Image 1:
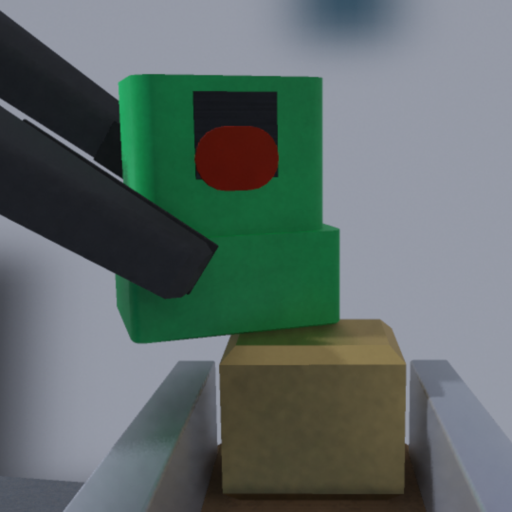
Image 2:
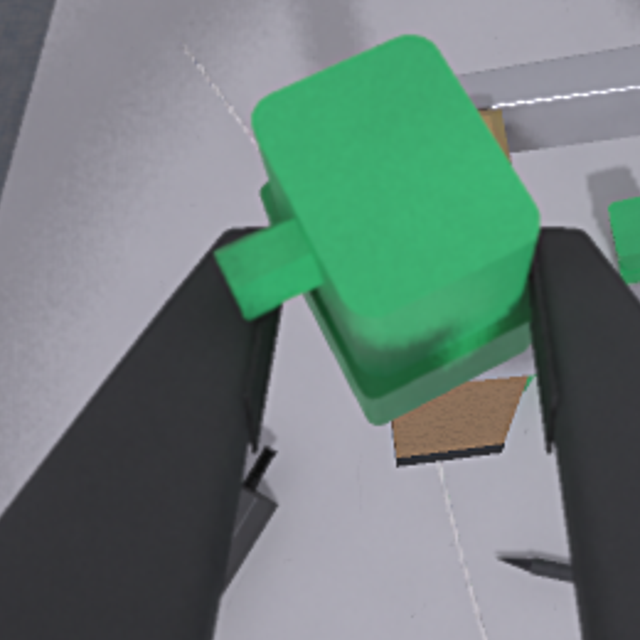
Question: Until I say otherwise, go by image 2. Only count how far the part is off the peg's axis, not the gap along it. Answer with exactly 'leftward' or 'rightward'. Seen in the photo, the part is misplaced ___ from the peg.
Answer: leftward

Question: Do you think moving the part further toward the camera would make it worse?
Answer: Yes

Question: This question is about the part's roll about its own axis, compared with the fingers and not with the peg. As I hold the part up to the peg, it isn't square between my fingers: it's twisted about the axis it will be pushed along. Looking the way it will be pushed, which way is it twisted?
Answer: Counterclockwise

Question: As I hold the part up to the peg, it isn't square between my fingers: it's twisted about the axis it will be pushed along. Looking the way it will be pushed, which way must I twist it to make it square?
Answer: Clockwise

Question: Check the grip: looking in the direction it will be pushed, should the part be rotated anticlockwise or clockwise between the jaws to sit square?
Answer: It should be rotated clockwise between the jaws.

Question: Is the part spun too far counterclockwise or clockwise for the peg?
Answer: Counterclockwise

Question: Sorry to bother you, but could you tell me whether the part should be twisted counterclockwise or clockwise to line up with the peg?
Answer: Clockwise
